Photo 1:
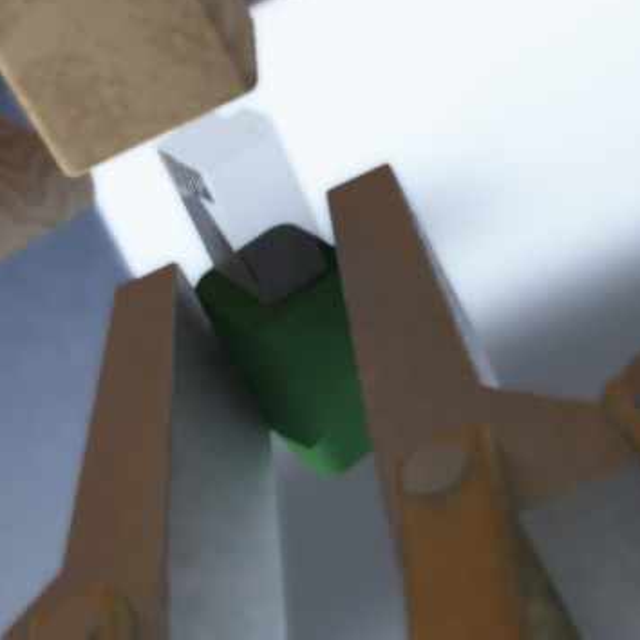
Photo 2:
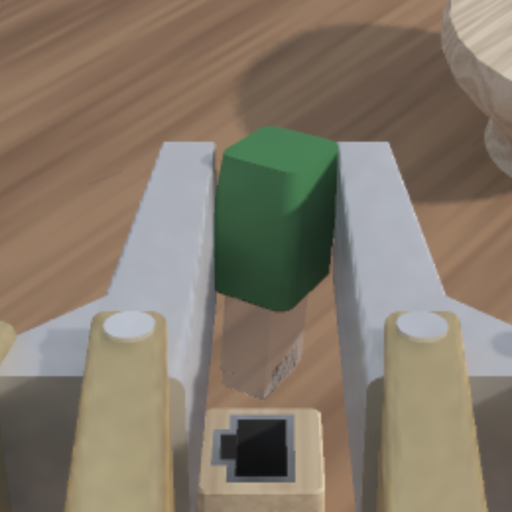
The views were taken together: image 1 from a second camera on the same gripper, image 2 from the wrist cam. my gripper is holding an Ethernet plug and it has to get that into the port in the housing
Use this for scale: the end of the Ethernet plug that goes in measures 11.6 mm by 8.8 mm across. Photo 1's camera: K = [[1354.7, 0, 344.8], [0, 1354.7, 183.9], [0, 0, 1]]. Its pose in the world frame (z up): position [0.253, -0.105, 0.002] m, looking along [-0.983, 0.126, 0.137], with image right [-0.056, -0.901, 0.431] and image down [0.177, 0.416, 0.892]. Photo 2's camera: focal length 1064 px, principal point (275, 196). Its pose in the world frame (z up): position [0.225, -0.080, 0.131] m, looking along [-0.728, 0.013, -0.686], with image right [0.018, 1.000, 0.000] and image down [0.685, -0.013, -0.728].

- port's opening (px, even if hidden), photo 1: (167, 96)
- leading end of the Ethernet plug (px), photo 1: (208, 139)
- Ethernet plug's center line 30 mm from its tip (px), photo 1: (326, 387)
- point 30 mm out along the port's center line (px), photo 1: (322, 367)
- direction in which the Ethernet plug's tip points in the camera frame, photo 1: [-0.35, -0.82, -0.46]
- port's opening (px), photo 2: (261, 447)
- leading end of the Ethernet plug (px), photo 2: (262, 374)
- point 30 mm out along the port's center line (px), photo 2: (260, 261)
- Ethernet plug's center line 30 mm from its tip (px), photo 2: (279, 180)
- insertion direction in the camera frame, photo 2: [0.00, 0.89, 0.45]
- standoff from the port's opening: 7.4 mm
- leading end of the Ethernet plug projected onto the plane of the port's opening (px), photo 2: (262, 416)
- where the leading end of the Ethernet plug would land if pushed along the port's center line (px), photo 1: (169, 69)
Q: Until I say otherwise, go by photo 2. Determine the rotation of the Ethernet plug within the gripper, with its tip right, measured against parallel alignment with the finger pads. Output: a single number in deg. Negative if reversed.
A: -5
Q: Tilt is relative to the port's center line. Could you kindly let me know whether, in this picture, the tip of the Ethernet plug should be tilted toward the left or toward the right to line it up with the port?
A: The tip should be tilted toward the right.
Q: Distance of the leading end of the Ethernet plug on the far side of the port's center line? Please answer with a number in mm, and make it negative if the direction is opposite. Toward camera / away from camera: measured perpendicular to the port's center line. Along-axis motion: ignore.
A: 6.8
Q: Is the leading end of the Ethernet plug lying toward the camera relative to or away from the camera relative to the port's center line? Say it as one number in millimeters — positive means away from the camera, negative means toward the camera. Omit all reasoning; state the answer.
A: 6.8
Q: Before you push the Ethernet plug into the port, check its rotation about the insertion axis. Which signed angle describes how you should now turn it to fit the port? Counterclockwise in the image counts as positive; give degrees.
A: +27°
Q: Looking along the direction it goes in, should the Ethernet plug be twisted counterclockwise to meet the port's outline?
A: Yes.
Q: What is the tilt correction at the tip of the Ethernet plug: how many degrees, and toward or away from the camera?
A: 3° away from the camera
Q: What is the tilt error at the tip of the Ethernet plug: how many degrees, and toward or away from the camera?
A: 3° toward the camera
